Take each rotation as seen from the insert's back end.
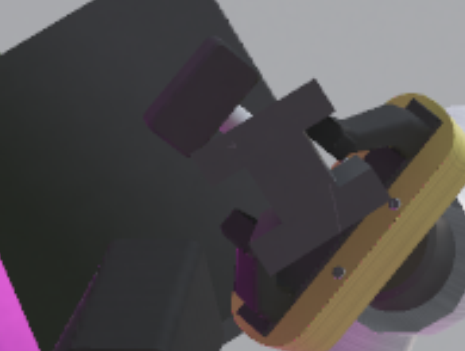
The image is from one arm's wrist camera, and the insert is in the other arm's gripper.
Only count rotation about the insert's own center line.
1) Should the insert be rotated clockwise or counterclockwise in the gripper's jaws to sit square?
Clockwise
